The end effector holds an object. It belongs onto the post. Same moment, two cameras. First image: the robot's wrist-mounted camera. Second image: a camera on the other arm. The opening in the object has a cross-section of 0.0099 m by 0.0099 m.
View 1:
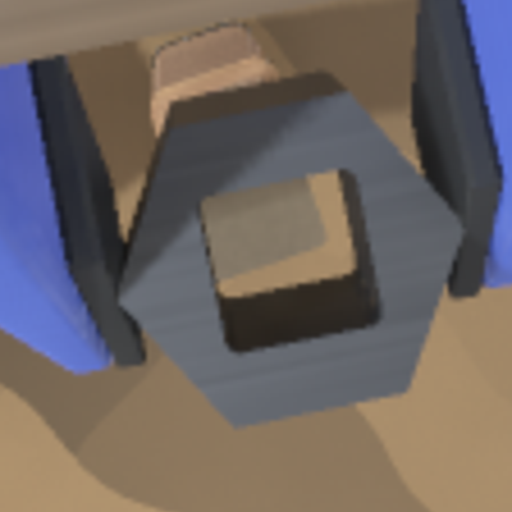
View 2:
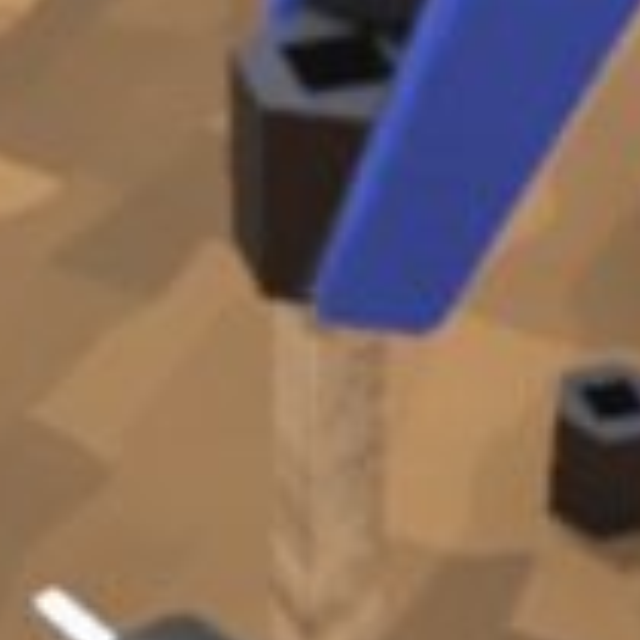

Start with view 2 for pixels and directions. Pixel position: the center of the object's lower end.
(334, 254)
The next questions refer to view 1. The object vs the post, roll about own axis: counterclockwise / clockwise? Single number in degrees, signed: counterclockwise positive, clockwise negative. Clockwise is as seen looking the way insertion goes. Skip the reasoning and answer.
-8
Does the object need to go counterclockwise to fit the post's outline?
Yes
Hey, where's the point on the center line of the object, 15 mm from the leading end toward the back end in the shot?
(284, 245)
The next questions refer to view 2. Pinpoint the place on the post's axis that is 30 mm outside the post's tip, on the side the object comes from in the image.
(337, 57)
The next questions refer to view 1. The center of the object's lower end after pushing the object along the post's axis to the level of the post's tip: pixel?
(271, 206)
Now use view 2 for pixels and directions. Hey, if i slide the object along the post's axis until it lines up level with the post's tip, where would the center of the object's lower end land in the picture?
(333, 311)
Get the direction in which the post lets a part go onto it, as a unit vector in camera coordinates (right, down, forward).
[0.05, 0.87, 0.50]
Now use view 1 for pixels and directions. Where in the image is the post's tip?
(247, 204)
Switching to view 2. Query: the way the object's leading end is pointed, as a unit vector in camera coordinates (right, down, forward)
[0.05, 0.87, 0.50]
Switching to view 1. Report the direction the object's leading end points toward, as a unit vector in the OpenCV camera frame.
[-0.08, -0.18, 0.98]
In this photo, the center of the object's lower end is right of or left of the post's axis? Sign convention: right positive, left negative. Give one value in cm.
0.2
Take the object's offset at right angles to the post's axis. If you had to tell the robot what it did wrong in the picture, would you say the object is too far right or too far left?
I'd say it's too far right.
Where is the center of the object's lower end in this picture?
(275, 218)
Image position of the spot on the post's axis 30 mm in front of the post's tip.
(262, 258)
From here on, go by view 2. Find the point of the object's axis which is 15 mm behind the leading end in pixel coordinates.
(336, 132)
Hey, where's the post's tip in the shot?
(332, 301)
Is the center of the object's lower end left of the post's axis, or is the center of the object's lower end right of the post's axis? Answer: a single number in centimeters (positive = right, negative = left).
0.0
